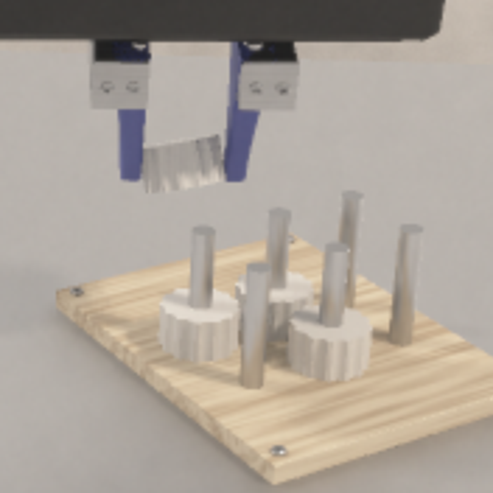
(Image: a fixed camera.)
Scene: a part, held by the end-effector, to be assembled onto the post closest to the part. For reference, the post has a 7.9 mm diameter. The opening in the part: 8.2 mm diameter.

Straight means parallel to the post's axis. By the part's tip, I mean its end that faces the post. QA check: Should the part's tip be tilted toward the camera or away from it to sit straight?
The tip should be tilted 19° away from the camera.
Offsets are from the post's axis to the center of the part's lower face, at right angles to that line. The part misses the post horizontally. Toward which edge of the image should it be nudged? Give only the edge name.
right
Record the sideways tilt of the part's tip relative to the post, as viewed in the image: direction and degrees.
Right, 13°
